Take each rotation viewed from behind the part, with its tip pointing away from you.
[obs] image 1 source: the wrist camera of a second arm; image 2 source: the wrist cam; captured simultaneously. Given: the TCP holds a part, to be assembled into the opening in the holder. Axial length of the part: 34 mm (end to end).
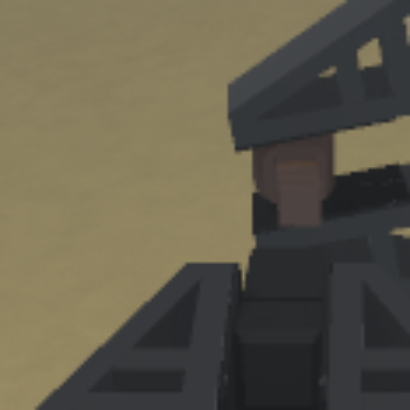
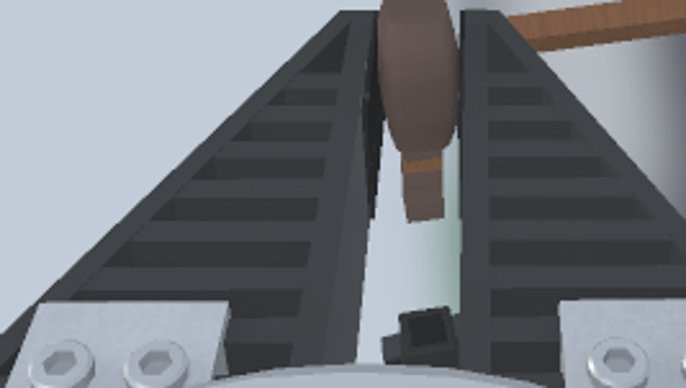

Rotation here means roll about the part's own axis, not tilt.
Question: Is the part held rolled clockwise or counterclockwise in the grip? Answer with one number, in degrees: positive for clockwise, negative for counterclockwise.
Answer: -11
